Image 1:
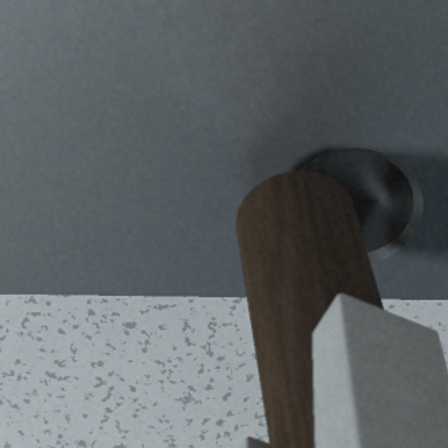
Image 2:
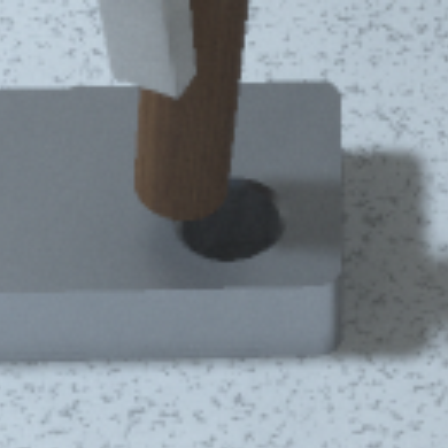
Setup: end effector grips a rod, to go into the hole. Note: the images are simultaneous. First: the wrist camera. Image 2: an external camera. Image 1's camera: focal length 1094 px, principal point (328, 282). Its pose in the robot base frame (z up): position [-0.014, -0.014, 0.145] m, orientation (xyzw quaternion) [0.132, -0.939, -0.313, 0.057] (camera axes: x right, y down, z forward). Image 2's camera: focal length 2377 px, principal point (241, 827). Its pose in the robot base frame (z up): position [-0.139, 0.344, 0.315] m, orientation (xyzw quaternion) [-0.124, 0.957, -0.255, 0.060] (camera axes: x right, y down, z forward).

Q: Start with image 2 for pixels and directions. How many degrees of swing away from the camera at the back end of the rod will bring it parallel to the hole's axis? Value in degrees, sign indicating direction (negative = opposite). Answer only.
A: 4

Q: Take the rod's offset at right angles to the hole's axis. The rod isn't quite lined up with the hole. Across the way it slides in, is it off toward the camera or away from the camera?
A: away

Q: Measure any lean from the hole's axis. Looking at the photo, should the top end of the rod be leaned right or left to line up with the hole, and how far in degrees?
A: Left, 7°

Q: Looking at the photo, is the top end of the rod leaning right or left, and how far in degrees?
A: Right, 7°
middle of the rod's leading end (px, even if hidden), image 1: (293, 211)
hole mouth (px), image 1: (352, 209)
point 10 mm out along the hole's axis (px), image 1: (355, 250)
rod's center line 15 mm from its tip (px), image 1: (309, 283)
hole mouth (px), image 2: (230, 219)
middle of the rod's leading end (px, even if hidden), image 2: (180, 192)
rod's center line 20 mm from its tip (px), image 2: (187, 107)
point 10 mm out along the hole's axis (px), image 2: (226, 175)
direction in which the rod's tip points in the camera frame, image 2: [-0.08, 0.45, 0.89]
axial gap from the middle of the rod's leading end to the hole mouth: 0.0042 m
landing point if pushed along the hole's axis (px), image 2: (182, 210)
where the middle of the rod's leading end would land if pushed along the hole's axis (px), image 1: (293, 194)

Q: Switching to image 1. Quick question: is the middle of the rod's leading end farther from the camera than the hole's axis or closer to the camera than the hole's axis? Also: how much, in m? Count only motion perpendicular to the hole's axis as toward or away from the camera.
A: 0.0028 m closer

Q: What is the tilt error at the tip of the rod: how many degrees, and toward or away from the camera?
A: 4° toward the camera

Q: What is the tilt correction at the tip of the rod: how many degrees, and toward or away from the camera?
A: 4° away from the camera
